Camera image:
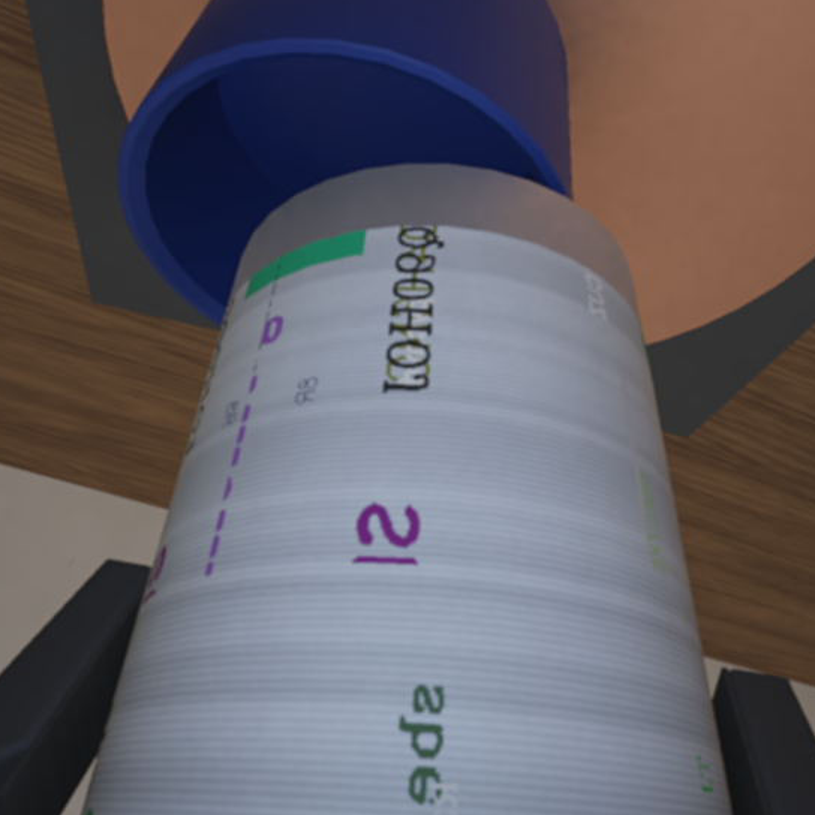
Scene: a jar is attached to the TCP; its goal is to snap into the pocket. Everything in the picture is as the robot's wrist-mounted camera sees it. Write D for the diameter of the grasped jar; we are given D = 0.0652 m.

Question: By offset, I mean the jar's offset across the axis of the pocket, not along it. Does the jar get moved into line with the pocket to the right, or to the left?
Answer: left
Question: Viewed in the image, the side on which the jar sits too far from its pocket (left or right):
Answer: Right
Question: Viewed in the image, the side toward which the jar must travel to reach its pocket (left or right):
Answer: Left
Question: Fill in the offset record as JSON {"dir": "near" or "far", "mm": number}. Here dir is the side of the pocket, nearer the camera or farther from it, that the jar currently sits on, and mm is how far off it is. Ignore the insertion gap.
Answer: {"dir": "far", "mm": 6}
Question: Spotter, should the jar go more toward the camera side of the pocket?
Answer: Yes
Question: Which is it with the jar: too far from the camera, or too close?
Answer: Too far from the camera, 6 mm.
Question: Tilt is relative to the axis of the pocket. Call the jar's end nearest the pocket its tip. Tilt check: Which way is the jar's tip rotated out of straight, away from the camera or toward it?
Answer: The tip is rotated 1.6° toward the camera.
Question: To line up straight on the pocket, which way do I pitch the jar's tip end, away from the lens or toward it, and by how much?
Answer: Away from the lens, 1.6°
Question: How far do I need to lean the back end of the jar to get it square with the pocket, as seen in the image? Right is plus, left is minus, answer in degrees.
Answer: -4.1°
